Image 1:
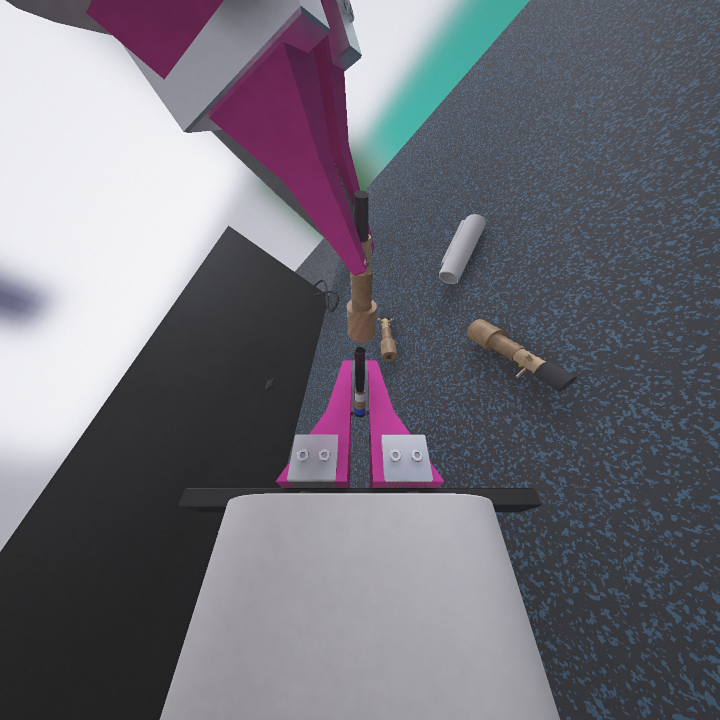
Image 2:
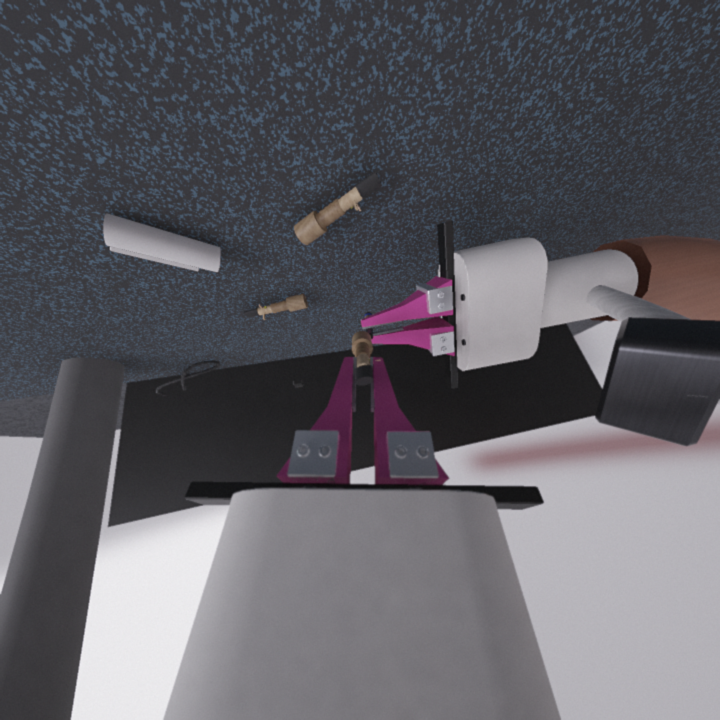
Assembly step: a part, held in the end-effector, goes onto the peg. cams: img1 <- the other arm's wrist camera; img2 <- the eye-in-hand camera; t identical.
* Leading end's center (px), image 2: [361, 339]
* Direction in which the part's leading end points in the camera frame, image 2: [-0.02, -0.42, 0.91]
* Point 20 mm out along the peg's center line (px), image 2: [370, 346]
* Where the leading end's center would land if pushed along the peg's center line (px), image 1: [361, 342]
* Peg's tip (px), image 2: [369, 336]
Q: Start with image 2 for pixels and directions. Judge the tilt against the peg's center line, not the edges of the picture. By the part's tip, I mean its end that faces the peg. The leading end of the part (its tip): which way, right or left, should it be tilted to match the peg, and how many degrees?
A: Right, 2°
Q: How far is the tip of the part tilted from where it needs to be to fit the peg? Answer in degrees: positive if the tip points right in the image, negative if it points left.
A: -2°
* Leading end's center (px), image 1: [361, 333]
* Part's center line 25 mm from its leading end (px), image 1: [361, 291]
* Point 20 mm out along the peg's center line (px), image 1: [359, 319]
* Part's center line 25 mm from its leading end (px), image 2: [362, 352]
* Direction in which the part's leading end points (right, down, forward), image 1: [0.01, 0.66, 0.75]
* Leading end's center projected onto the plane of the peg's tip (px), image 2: [361, 337]
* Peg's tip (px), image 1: [359, 349]
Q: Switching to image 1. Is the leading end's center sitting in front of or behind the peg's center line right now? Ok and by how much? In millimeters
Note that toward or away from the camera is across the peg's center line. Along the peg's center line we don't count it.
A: 6.1 mm behind
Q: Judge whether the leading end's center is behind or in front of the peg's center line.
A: Behind
